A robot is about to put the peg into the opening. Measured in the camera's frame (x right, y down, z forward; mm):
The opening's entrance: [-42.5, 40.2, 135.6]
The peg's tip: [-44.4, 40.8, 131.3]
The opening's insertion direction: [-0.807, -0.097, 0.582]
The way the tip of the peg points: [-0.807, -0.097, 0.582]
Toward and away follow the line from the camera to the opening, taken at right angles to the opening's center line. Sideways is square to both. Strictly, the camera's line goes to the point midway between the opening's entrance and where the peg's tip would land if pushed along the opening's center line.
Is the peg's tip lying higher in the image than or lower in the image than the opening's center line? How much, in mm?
3 mm lower
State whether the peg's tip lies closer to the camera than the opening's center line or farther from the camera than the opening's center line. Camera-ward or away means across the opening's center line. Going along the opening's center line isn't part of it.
Closer
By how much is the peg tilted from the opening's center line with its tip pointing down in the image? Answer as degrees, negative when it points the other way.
0
